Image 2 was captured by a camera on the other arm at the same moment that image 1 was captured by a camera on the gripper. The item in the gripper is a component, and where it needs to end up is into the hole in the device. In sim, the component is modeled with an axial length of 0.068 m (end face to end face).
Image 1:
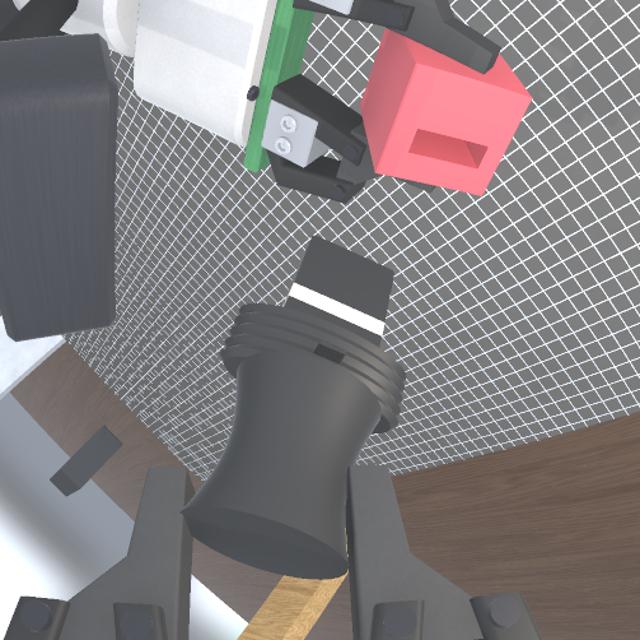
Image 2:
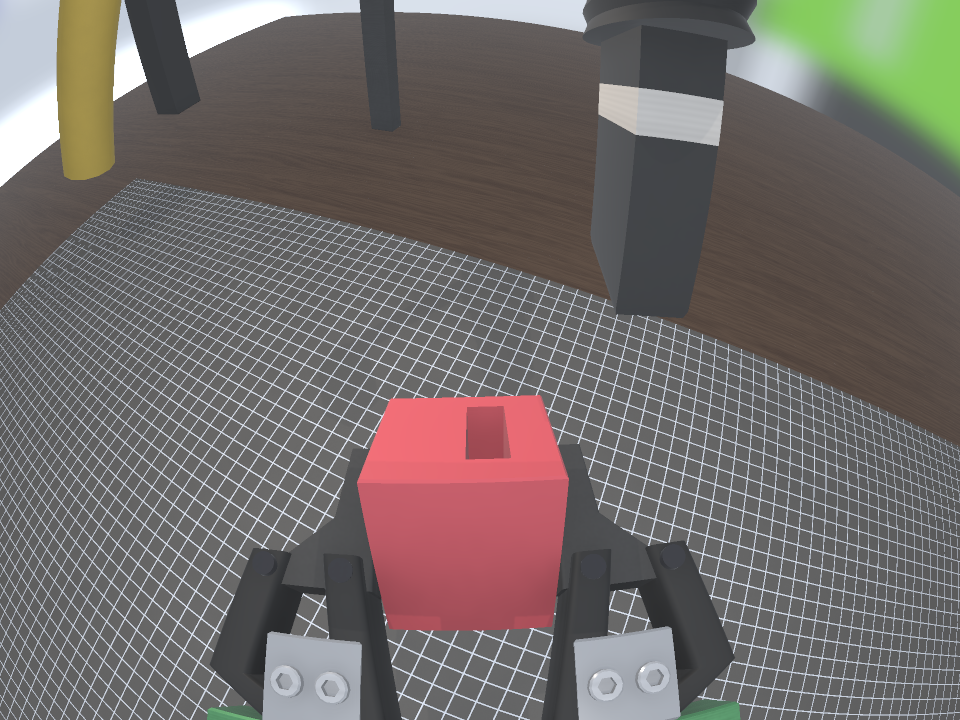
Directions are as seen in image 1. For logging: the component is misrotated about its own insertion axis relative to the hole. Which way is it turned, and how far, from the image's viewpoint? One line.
clockwise 6.5 degrees
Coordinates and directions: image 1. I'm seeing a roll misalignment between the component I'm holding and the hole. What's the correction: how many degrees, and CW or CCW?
6.5° CCW
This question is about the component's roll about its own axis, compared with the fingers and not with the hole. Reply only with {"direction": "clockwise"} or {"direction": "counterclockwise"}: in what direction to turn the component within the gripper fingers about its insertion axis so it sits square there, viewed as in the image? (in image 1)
{"direction": "counterclockwise"}
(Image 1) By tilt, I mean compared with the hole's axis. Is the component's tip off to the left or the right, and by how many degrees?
The right, 13.7°
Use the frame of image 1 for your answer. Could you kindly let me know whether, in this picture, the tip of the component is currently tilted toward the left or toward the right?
The tip is tilted toward the right.
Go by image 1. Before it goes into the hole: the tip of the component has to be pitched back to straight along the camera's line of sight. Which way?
Toward the lens
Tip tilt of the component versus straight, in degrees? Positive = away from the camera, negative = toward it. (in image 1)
+8.5°
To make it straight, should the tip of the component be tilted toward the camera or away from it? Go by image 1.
The tip should be tilted 8.5° toward the camera.
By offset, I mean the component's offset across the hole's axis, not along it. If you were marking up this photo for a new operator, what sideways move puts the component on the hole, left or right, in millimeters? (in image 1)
Right, 30.5 mm
